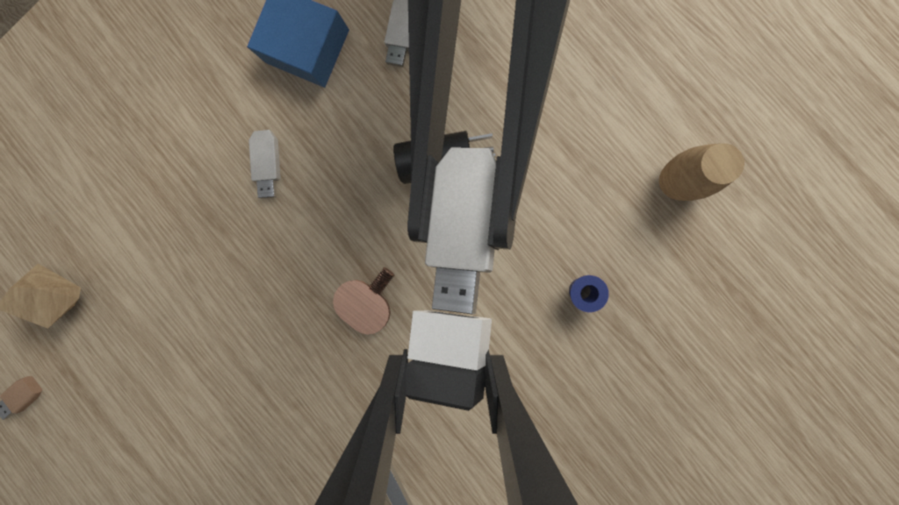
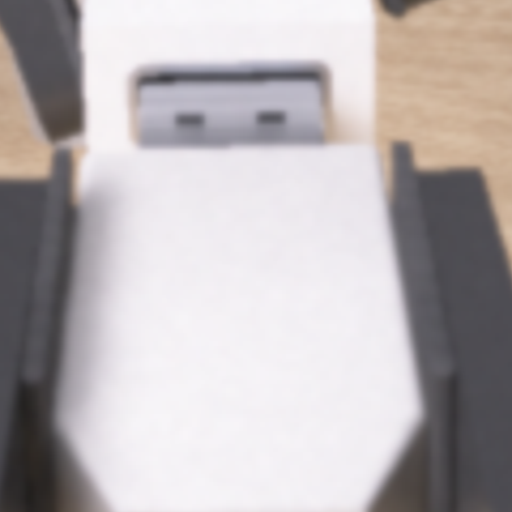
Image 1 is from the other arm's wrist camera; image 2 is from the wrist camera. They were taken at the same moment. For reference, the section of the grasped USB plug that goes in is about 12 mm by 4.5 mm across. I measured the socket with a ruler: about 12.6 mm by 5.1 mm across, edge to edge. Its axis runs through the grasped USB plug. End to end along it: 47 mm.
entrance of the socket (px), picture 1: [453, 314]
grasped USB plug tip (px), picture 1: [453, 311]
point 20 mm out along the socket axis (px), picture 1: [461, 244]
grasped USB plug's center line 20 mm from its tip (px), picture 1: [461, 241]
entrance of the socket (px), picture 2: [230, 105]
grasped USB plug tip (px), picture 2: [230, 112]
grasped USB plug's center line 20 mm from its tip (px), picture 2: [234, 262]
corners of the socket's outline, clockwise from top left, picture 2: [137, 73], [321, 69], [322, 137], [139, 141]
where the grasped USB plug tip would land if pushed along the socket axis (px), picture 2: [230, 105]
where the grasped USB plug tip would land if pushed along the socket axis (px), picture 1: [453, 314]
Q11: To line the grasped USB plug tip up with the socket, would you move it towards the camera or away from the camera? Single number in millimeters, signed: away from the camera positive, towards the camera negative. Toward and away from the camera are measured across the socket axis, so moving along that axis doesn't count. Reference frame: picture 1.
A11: 0
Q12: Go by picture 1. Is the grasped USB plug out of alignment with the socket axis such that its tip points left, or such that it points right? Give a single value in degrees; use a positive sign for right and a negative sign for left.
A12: 0
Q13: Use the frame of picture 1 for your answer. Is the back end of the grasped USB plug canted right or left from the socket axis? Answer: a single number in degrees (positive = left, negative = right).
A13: 0
